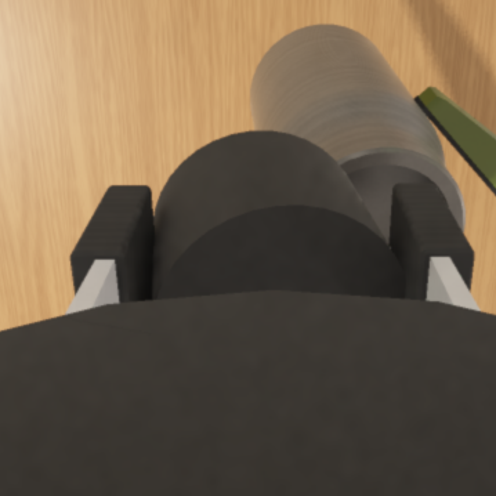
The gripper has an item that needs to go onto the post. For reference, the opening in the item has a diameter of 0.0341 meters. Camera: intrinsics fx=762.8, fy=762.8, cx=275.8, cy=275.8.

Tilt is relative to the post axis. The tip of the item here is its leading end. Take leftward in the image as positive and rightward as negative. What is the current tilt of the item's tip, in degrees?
4°

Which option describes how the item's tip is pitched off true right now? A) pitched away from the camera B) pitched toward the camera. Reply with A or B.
A

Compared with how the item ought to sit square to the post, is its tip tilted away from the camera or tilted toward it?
Away from the camera
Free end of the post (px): (378, 232)
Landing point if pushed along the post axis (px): (256, 226)

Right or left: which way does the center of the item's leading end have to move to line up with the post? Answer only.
Right

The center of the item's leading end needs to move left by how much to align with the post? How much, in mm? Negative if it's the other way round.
-21

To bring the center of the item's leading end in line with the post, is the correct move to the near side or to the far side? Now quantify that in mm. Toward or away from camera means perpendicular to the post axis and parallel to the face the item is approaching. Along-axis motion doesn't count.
8 mm to the far side

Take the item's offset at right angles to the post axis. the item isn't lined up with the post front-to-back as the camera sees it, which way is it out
forward, toward the camera
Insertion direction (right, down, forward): [-0.09, -0.53, 0.84]
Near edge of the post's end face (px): (360, 156)
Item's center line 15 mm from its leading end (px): (268, 269)
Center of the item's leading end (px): (257, 230)
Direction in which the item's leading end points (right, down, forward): [-0.14, -0.48, 0.86]
